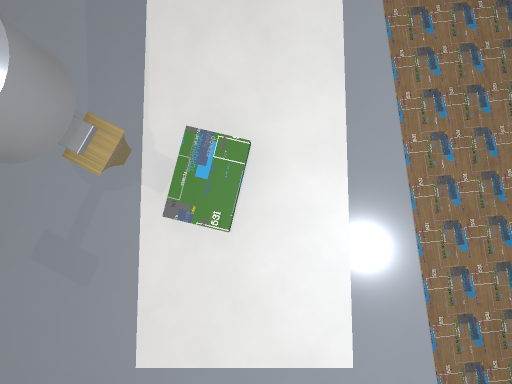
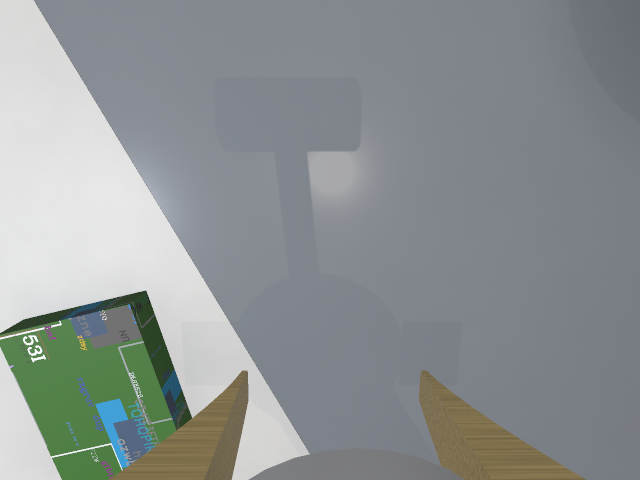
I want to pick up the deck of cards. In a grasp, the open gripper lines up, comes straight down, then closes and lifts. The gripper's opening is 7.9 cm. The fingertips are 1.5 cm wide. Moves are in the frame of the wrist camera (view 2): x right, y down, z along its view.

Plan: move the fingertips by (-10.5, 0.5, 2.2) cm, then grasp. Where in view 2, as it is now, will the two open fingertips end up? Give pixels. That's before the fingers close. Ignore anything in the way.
(52, 378) and (206, 378)

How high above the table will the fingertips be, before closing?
0.6 cm

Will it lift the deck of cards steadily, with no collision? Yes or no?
No
